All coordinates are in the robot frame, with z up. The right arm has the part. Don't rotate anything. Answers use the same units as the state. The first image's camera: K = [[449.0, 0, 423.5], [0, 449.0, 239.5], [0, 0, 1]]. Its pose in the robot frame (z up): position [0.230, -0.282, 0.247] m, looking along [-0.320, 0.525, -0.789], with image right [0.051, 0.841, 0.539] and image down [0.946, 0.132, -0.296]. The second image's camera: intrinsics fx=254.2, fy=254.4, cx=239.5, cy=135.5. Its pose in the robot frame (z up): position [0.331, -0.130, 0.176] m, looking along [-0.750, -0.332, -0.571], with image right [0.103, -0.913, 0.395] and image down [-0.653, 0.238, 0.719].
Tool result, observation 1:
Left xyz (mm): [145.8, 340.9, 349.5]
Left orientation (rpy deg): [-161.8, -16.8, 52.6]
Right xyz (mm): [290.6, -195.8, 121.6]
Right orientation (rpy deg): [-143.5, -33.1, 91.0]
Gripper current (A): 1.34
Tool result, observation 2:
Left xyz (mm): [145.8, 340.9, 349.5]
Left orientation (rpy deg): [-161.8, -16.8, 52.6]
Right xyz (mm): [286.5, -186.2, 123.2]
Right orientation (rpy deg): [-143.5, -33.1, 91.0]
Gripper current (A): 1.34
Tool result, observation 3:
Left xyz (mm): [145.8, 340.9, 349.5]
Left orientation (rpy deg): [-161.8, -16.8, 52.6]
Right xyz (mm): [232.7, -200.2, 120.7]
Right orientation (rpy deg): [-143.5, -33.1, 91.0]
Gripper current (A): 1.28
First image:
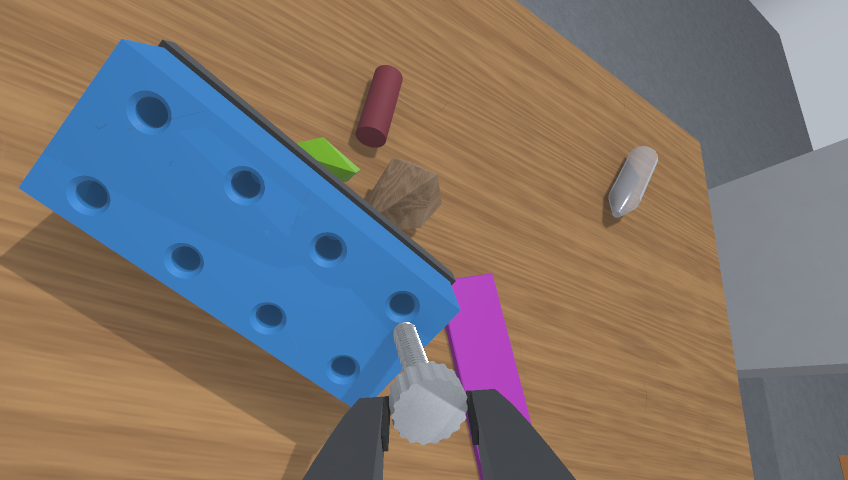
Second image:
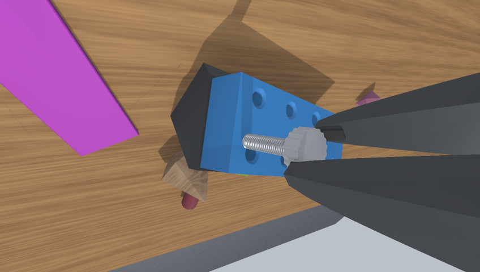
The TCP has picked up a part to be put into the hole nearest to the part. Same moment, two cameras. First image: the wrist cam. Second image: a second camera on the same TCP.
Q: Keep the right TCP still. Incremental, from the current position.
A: [0.0, 0.0, 0.0]
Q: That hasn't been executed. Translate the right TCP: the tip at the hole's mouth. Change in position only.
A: [-9.4, -3.0, 4.1]
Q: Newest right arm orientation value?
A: [-143.5, -33.1, 91.0]
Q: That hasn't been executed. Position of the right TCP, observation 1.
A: [290.6, -195.8, 121.6]
